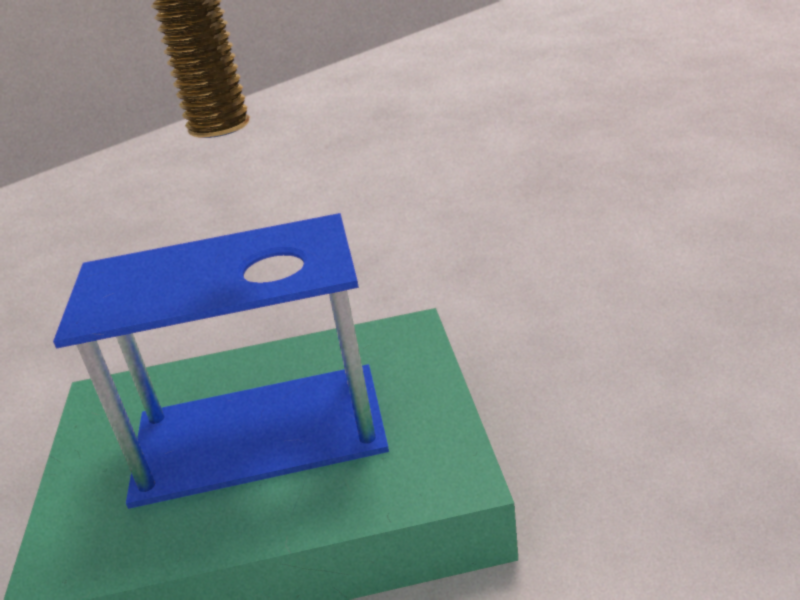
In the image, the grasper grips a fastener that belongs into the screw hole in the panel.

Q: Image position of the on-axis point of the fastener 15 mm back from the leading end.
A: [203, 66]
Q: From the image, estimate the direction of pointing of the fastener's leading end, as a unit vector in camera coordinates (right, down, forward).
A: [0.13, 0.84, 0.52]
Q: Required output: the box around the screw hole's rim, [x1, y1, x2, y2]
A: [242, 248, 302, 280]
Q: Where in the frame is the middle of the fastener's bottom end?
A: [219, 127]
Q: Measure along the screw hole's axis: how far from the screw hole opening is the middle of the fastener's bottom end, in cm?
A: 4.02 cm
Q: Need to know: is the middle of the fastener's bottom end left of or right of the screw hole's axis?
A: Left
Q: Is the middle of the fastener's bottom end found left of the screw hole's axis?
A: Yes
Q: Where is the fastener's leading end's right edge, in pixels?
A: [248, 120]
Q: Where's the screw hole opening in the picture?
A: [272, 263]
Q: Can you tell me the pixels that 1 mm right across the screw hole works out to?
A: 3.7
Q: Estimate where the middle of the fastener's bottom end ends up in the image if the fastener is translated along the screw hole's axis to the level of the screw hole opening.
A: [256, 266]
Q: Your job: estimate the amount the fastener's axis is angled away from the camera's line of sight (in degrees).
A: 72.6
